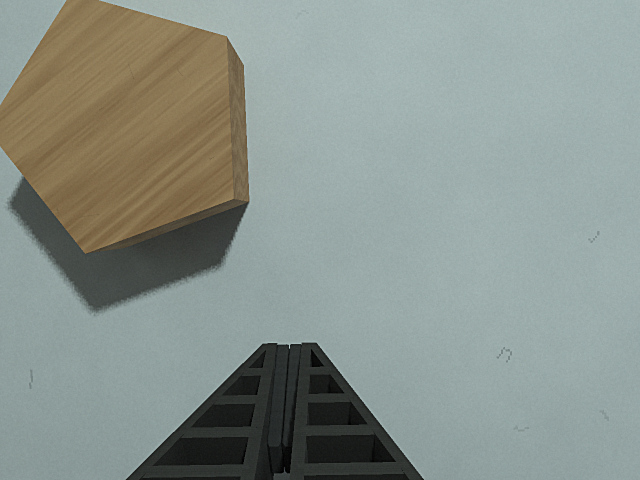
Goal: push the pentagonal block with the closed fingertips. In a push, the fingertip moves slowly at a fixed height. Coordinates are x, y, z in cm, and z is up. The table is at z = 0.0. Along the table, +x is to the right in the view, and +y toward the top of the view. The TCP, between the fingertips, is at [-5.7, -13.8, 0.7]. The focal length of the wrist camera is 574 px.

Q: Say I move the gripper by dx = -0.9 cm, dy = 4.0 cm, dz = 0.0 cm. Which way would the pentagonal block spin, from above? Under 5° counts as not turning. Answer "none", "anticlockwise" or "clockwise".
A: anticlockwise

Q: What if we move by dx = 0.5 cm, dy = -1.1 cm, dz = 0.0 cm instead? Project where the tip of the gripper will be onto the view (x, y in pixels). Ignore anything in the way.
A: [315, 409]

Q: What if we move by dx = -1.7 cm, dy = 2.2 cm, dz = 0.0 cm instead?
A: [210, 254]
